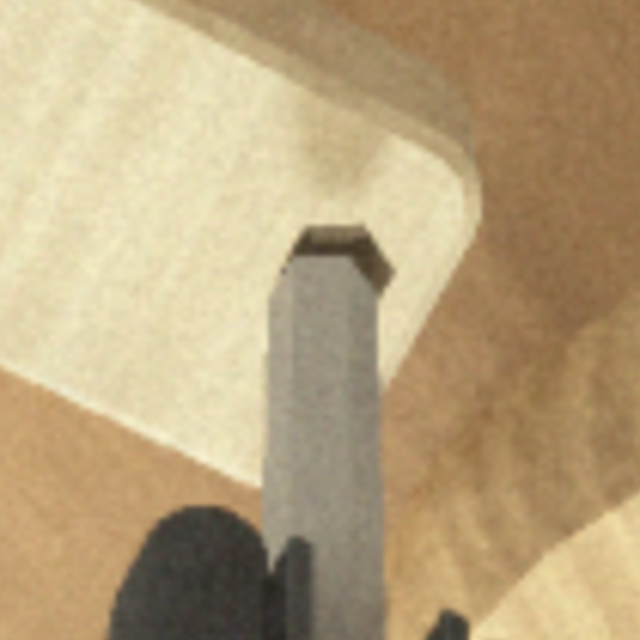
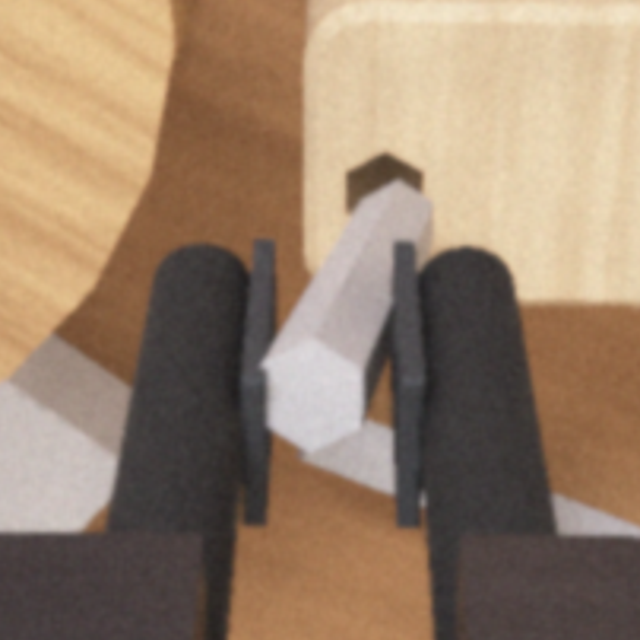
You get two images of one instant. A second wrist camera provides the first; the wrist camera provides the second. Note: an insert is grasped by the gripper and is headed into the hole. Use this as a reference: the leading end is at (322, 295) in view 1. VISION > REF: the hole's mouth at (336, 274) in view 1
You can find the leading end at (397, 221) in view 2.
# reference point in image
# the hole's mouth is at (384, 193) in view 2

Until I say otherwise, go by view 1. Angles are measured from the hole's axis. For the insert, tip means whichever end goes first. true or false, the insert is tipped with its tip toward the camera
true

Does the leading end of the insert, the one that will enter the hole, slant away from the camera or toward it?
toward

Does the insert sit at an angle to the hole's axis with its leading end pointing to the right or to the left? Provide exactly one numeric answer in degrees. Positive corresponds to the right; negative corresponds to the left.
-1

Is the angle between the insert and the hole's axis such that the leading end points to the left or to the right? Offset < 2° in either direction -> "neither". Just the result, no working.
neither

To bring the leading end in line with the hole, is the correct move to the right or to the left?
right

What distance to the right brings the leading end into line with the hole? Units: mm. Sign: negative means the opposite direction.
1

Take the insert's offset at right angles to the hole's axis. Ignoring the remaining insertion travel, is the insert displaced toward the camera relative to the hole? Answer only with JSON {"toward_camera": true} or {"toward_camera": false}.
{"toward_camera": true}

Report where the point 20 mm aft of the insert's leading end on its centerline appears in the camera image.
(322, 425)

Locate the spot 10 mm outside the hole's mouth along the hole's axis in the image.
(335, 308)

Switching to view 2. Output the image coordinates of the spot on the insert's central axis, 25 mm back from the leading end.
(375, 266)

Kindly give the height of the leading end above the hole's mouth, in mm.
8 mm

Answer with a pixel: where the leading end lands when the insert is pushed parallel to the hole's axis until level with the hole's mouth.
(396, 193)

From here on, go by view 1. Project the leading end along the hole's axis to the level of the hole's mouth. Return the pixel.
(323, 267)
